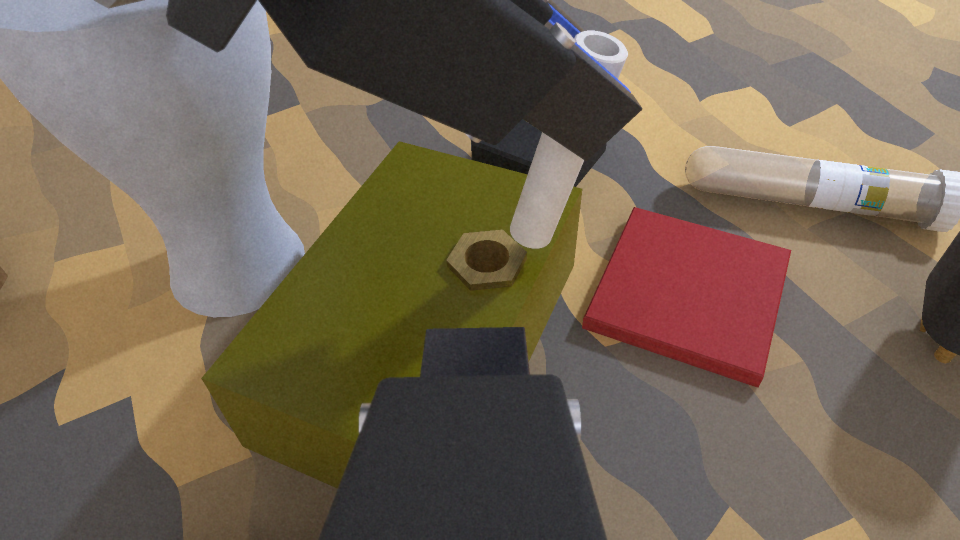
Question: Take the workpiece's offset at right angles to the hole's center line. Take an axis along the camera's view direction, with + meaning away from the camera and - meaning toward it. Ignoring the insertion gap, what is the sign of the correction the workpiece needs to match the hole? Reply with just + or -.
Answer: -

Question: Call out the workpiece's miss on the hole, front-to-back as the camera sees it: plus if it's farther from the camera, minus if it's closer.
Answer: +3.7 mm

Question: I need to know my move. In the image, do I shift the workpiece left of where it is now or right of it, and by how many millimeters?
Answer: Left of it, 12.4 mm

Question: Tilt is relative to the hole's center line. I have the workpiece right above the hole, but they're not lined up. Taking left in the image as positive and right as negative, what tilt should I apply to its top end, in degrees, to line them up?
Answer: 13°

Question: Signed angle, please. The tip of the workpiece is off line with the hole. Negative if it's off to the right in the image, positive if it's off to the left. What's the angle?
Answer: 13°

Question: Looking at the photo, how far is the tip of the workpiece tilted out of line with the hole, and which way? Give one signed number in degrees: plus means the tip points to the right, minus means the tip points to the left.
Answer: -13°
